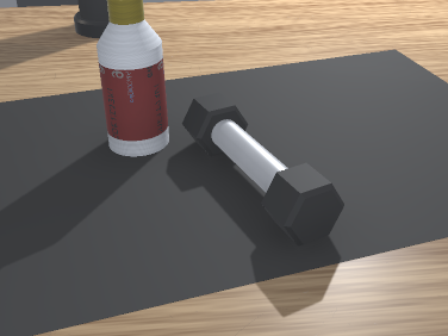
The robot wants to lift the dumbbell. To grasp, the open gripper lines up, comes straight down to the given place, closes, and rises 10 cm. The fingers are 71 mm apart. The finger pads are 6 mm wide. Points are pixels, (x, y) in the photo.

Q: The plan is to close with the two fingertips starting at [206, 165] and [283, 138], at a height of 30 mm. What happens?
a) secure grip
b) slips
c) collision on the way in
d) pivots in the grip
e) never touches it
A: b
